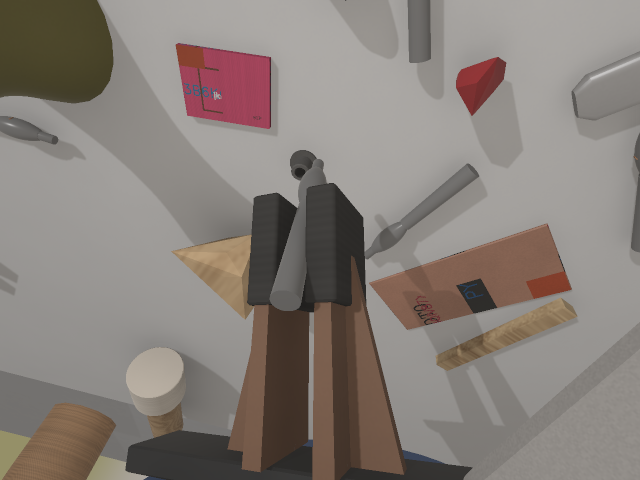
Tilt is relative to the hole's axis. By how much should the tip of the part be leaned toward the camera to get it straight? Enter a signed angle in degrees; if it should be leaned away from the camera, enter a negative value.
2°

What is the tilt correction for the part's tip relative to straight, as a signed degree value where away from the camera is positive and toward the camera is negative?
-2°

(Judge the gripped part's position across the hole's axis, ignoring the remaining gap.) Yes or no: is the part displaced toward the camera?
Yes

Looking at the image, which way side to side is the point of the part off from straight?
Left

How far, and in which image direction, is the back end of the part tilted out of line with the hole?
2° to the right

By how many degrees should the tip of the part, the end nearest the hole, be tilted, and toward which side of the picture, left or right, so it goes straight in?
2° to the right

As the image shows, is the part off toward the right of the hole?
Yes

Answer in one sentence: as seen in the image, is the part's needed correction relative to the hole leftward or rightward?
Its needed correction is leftward.

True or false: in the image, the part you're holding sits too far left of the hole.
False
